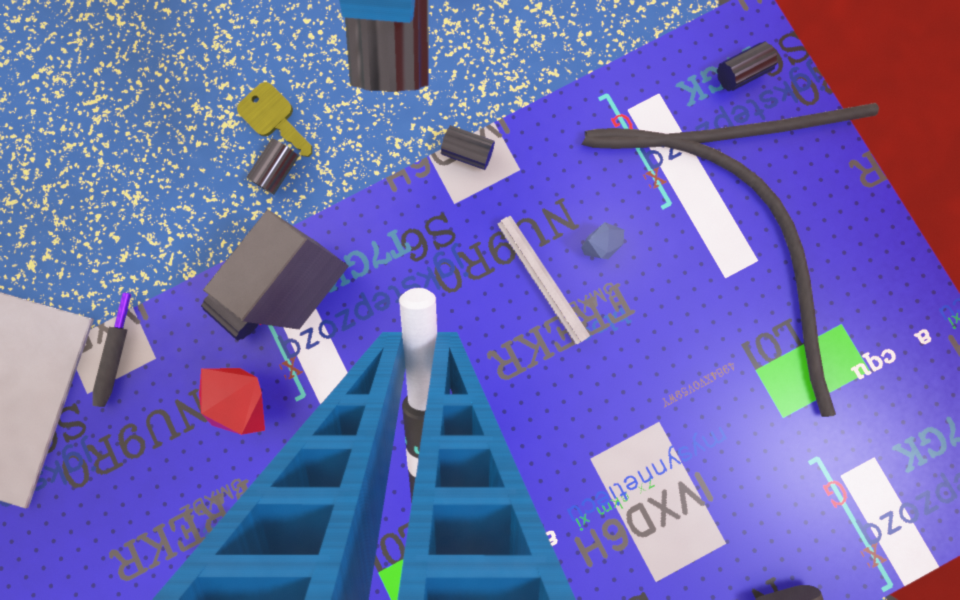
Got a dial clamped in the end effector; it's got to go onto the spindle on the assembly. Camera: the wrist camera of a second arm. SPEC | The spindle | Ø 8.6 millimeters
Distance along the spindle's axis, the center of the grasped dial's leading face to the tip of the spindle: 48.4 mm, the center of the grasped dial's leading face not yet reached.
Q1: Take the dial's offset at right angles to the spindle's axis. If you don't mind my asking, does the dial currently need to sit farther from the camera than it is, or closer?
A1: closer
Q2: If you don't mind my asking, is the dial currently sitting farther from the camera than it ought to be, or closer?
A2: farther
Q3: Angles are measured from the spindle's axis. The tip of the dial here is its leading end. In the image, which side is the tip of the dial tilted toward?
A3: Left
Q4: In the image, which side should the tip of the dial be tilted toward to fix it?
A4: Right
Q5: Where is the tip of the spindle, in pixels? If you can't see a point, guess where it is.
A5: (417, 295)
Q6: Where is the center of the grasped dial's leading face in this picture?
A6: (389, 82)
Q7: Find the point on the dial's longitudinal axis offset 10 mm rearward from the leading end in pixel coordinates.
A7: (387, 26)
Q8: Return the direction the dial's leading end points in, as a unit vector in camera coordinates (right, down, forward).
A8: [-0.04, 0.85, 0.53]
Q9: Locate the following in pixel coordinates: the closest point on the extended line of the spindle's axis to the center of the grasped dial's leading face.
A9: (402, 83)
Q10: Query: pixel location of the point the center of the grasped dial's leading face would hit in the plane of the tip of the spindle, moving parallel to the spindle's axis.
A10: (406, 294)
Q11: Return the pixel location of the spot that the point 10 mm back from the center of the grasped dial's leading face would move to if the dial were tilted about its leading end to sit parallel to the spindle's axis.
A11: (384, 26)
